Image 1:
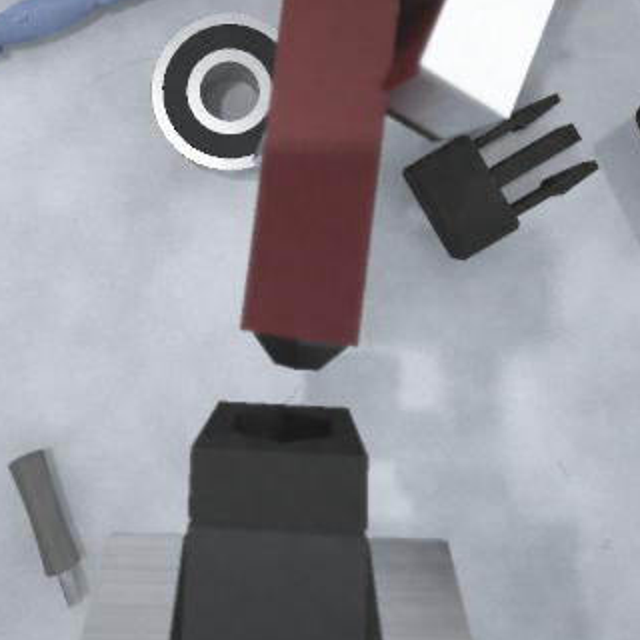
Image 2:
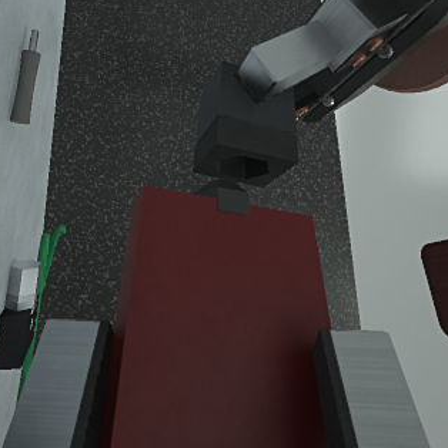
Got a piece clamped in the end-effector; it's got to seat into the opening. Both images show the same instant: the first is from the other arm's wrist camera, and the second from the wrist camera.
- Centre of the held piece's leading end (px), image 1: [297, 364]
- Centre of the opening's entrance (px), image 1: [281, 424]
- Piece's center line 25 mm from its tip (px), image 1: [316, 209]
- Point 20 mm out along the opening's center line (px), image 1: [285, 286]
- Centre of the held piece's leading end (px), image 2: [221, 185]
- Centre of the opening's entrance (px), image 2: [242, 167]
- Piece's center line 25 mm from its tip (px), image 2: [223, 284]
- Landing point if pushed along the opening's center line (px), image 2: [223, 160]
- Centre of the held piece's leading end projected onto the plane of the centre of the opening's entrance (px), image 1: [295, 413]
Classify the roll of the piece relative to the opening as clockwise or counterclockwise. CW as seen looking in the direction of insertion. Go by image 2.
Clockwise
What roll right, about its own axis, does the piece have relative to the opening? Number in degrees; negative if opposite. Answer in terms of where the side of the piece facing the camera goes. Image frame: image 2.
2
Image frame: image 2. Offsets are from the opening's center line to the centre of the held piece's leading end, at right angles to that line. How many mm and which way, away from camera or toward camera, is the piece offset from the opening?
4.4 mm toward the camera.
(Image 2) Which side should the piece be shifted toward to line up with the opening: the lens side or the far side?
the far side
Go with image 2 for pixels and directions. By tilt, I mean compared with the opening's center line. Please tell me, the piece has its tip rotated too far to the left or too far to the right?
Too far to the left.
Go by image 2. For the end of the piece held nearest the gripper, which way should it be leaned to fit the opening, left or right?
left
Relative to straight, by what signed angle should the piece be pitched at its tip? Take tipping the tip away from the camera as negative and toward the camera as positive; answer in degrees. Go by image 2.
+4°
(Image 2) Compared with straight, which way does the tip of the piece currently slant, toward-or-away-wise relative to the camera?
Away from the camera
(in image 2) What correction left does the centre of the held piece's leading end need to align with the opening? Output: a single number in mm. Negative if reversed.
-5.6
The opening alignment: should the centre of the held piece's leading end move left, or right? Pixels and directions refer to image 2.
Right
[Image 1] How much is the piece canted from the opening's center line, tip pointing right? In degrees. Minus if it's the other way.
-5
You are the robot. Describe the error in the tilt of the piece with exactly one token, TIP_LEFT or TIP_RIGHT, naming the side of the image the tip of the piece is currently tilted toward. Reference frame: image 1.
TIP_LEFT
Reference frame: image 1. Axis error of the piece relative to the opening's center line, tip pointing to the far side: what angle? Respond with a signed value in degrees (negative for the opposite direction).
2
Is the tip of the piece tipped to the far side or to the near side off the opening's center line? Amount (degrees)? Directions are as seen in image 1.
2° to the far side
